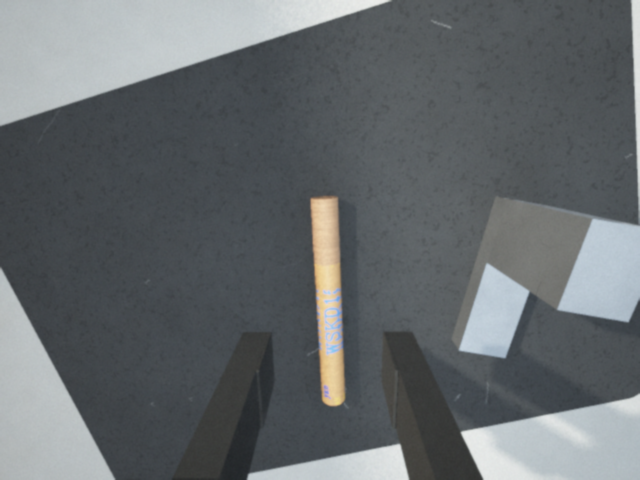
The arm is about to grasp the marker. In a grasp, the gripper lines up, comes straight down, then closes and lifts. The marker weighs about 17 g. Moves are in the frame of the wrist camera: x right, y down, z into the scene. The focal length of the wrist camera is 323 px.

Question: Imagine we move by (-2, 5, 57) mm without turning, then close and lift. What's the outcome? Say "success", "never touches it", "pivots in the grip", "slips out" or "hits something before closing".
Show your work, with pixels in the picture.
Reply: Open fingertips: (284, 331) and (360, 331)
Their height above the table: 26 mm
Way in: clear.
Between the pads: nothing. They close 10 mm short of it.
Answer: never touches it
